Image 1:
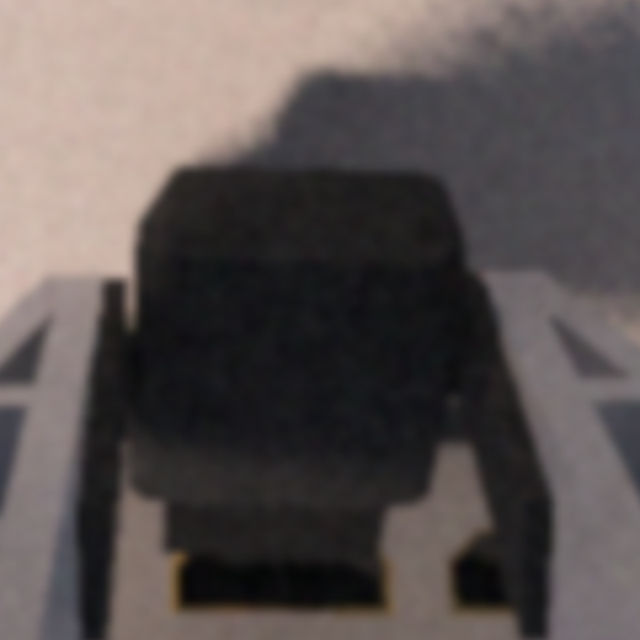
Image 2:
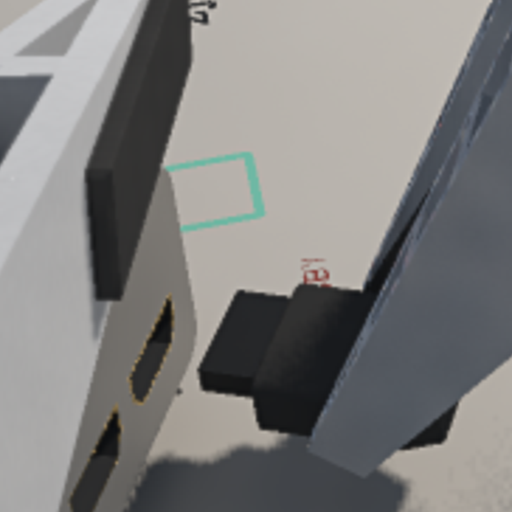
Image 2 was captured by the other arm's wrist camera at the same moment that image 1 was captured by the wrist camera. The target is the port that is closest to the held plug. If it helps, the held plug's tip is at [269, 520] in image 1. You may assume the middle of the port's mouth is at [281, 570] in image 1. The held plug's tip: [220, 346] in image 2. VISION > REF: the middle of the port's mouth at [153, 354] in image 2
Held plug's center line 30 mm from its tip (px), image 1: [298, 299]
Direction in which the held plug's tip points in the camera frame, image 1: [-0.07, 0.64, 0.77]
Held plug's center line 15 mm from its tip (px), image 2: [308, 358]
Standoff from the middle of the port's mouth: 11.1 mm
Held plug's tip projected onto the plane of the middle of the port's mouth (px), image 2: [154, 338]
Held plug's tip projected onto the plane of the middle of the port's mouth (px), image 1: [265, 590]
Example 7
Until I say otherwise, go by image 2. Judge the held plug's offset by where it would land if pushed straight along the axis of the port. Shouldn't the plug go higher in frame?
No
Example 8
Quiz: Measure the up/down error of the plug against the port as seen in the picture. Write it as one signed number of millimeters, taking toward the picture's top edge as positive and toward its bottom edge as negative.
+2.5 mm
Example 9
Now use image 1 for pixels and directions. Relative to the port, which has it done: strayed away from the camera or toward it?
toward
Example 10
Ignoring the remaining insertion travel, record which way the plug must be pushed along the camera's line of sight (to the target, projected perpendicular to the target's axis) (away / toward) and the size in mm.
Away, 2.2 mm
